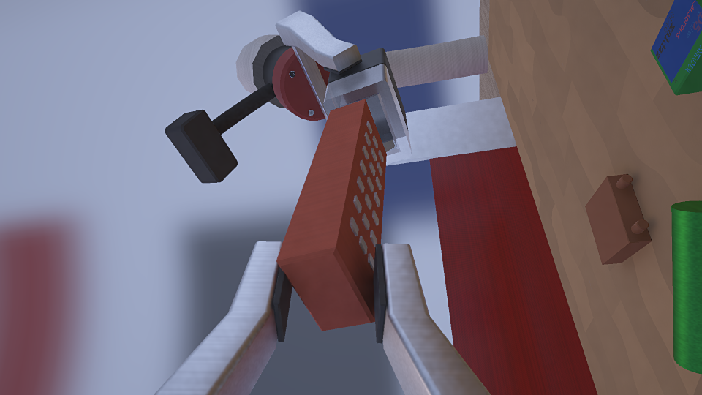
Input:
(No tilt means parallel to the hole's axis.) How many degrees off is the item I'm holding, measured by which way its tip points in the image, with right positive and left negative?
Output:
4°
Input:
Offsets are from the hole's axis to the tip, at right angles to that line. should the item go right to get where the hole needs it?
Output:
yes
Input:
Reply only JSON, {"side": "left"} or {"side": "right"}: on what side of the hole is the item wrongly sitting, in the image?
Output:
{"side": "left"}
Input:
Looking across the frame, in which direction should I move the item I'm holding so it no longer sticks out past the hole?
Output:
To the right.
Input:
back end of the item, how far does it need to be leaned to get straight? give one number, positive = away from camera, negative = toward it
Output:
+3°
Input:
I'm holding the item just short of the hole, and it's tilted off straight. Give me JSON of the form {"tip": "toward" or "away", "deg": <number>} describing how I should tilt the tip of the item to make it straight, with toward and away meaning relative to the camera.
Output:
{"tip": "toward", "deg": 3}
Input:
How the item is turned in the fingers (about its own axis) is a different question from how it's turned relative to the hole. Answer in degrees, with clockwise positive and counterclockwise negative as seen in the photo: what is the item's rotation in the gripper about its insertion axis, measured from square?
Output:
-23°
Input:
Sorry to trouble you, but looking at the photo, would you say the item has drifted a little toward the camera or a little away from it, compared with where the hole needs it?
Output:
toward
